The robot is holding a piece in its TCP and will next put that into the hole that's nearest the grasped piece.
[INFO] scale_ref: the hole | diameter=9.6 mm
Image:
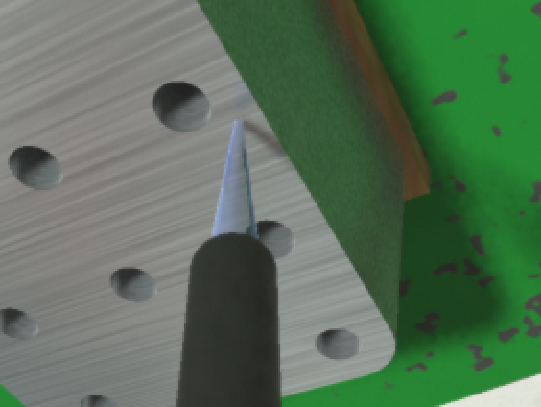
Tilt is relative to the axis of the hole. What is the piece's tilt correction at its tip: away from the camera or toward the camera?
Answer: The tip needs 19° toward the camera.
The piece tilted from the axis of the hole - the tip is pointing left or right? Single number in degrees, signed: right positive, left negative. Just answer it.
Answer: -2
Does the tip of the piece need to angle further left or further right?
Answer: Further right
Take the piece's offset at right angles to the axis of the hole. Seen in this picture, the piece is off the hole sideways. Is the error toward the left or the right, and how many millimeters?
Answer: Toward the right, 9.5 mm
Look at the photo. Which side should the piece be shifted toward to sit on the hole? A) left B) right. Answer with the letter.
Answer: A
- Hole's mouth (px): (181, 107)
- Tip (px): (238, 123)
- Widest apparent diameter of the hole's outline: 60 px
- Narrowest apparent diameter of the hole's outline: 49 px
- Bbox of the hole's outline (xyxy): [152, 81, 210, 132]
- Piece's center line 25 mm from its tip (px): (236, 186)
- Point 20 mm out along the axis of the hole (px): (162, 192)
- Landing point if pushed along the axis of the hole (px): (239, 116)
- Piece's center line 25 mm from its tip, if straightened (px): (218, 232)
